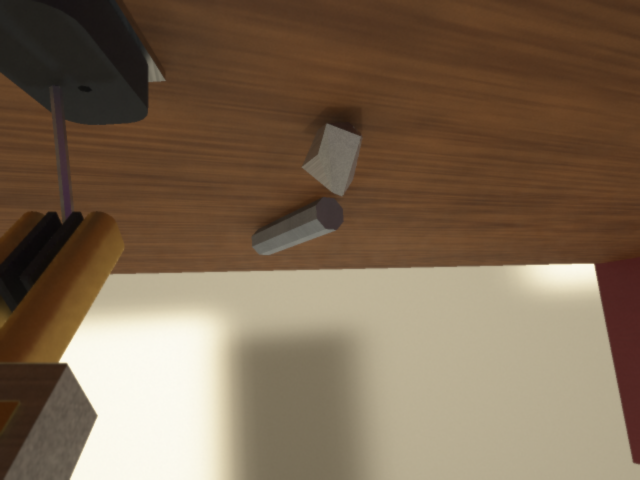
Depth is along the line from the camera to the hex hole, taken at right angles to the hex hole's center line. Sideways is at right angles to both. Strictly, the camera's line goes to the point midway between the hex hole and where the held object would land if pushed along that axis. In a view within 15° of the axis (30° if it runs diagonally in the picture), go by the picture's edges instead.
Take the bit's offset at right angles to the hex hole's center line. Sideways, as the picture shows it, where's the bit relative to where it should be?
Too far left
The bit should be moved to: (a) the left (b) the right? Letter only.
b
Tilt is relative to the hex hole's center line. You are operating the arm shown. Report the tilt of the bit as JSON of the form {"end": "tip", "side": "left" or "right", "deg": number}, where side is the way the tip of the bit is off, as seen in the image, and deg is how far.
{"end": "tip", "side": "left", "deg": 7}
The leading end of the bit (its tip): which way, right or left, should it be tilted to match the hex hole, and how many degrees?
Right, 7°
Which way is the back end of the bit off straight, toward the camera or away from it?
Away from the camera, by 3°.
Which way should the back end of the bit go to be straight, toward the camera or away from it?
Toward the camera, by 3°.
